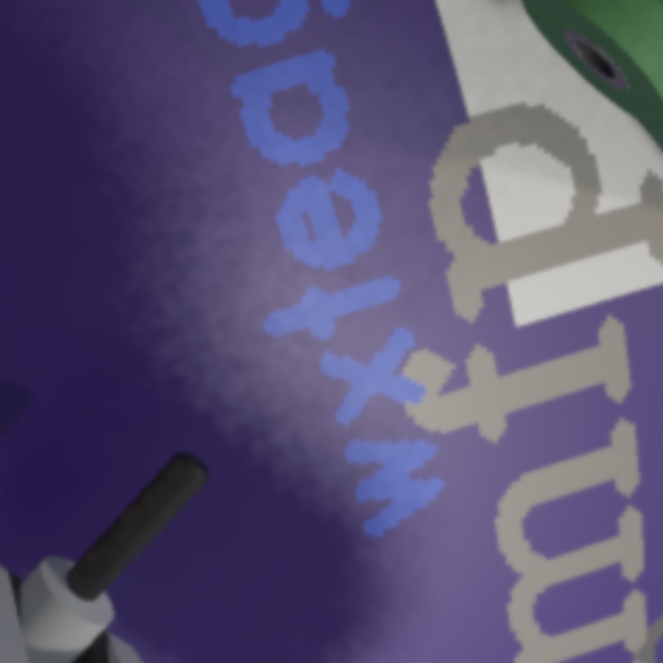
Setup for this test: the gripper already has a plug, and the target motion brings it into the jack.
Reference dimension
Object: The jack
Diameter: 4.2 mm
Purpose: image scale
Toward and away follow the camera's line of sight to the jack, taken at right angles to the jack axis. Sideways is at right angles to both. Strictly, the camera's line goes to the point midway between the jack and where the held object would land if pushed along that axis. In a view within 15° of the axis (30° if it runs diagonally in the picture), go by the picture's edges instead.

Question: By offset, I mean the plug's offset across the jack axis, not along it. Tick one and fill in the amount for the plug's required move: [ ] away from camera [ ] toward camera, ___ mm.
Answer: Toward camera, 7.1 mm
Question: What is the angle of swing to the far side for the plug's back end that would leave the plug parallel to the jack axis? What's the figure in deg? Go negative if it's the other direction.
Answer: 0
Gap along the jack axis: 50.0 mm
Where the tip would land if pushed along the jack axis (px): [564, 59]
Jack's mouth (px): [595, 59]
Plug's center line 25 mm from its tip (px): [35, 635]
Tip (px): [196, 461]
